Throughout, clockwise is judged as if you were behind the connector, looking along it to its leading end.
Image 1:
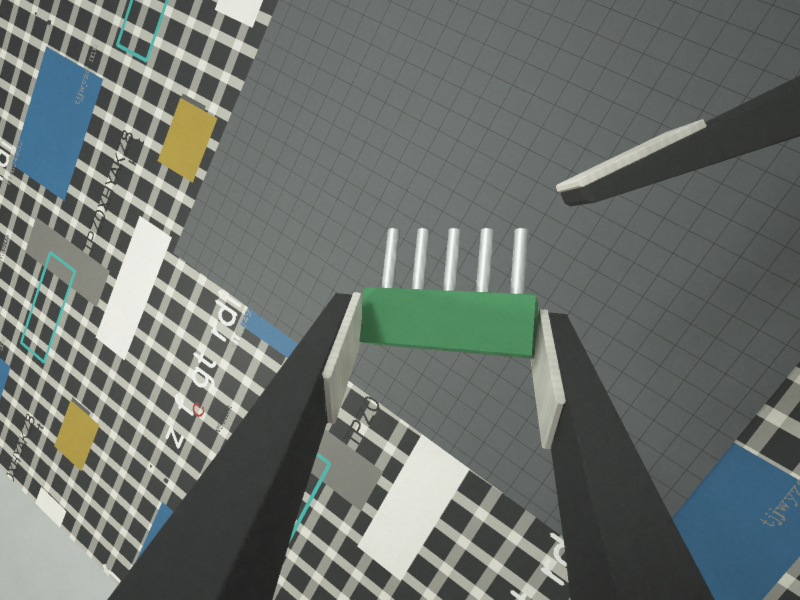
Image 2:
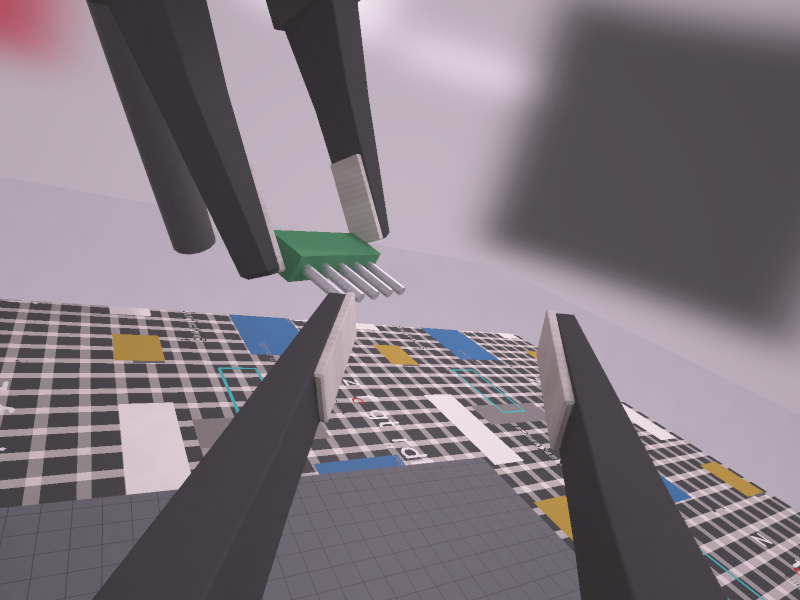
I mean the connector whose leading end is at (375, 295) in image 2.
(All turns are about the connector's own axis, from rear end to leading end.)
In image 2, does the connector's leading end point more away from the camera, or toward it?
toward

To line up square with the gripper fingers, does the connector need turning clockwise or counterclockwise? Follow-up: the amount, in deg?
clockwise, 15°
